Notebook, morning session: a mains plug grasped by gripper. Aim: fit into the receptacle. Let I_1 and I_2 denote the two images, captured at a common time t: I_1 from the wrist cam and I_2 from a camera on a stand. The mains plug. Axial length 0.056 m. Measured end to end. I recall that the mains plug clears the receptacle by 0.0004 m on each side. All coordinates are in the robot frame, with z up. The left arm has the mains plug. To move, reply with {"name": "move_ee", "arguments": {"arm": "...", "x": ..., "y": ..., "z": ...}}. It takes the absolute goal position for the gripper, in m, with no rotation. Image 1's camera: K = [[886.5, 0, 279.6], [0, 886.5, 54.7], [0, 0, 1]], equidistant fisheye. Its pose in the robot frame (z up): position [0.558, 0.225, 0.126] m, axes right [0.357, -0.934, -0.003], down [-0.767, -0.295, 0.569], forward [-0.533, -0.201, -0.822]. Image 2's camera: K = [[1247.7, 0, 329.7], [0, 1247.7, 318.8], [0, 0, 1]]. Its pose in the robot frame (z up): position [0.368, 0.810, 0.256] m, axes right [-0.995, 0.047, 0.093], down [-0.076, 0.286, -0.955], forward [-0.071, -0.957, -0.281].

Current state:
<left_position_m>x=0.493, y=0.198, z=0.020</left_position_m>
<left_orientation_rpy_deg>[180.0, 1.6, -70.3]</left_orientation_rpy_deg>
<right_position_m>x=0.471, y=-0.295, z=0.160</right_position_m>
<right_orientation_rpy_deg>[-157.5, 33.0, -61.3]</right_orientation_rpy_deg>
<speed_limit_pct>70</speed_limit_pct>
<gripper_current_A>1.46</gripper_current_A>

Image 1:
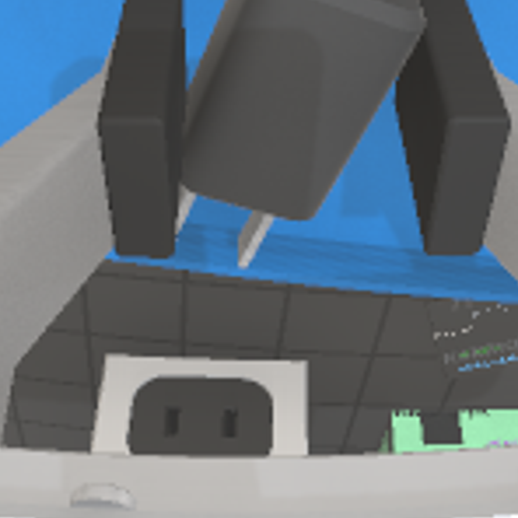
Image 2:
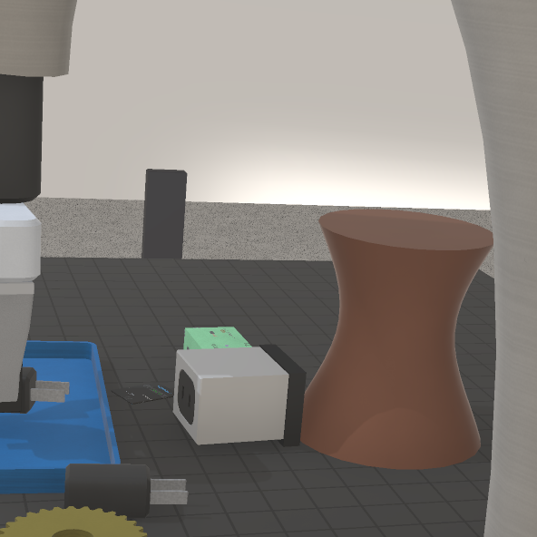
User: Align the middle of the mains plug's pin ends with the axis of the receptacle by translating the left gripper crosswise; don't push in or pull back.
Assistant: {"name": "move_ee", "arguments": {"arm": "left", "x": 0.492, "y": 0.201, "z": 0.015}}
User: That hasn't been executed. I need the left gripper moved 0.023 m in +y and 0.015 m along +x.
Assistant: {"name": "move_ee", "arguments": {"arm": "left", "x": 0.508, "y": 0.221, "z": 0.020}}
